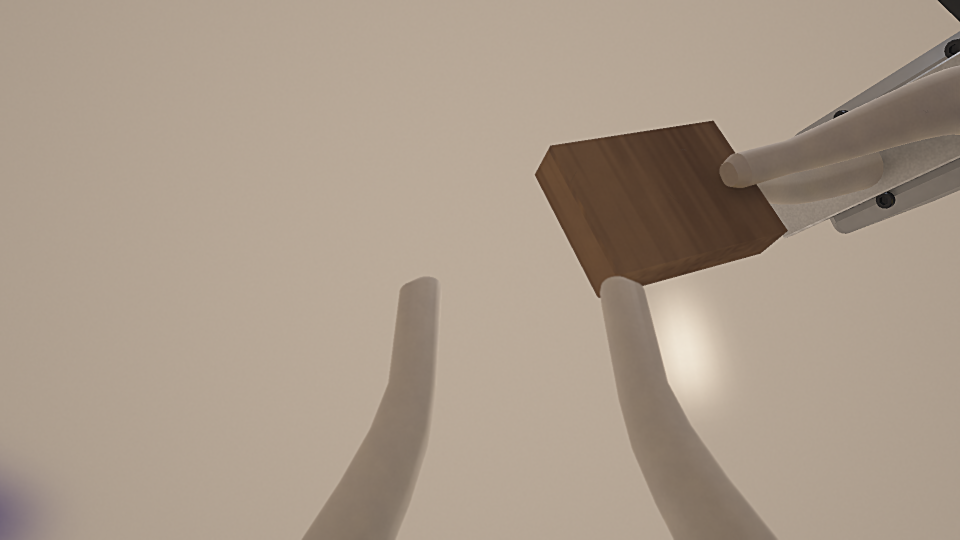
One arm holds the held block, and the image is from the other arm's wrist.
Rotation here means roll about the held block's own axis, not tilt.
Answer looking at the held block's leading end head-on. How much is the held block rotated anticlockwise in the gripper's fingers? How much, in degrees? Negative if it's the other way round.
11.9

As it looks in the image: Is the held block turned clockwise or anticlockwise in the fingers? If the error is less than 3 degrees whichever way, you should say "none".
Anticlockwise
